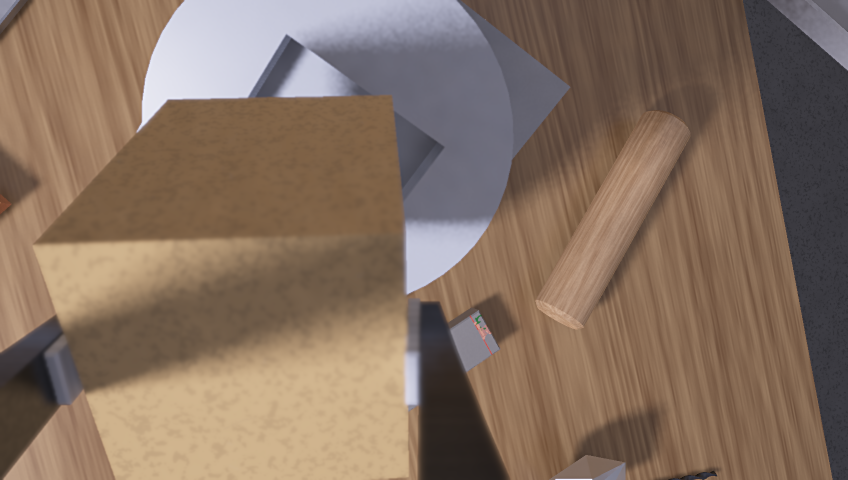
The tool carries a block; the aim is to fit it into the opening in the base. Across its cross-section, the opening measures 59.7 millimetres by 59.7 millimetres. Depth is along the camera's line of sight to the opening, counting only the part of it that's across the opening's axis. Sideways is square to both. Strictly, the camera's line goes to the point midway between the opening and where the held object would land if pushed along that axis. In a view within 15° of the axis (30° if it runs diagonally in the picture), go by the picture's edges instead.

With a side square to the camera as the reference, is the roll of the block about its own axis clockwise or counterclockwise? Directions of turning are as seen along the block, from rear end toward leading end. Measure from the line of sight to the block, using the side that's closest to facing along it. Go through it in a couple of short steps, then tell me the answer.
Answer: Across its leading end, its midline runs from (188, 199) to (394, 193)
Square to the camera, that would run from (187, 170) to (390, 221)
So it's rolled about 18° counterclockwise
Answer: counterclockwise
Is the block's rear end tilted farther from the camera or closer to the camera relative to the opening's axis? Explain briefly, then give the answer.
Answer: If it were straight, the block would be seen about 23° from end-on
It's seen about 27° from end-on
Its rear end leans 27 - 23 = 4° farther from the camera, so its leading end points closer to the camera
Answer: farther
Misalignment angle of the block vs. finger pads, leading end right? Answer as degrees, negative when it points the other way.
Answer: -4
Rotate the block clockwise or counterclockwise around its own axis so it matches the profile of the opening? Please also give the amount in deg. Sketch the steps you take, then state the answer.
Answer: Across its leading end, its midline runs from (188, 199) to (394, 193)
Matched to the opening, that would run from (197, 142) to (376, 245)
So it's rolled about 36° counterclockwise
Answer: 36° clockwise
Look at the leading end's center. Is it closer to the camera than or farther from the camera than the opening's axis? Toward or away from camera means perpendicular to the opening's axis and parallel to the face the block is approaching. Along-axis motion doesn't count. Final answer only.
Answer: closer
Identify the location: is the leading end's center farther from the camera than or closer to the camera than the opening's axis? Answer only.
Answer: closer
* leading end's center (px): (292, 196)
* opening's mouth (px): (317, 167)
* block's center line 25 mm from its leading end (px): (281, 242)
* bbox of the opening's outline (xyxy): [193, 33, 445, 280]
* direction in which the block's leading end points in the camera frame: [-0.07, -0.50, 0.86]
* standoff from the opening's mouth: 35.5 mm
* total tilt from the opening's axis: 8°
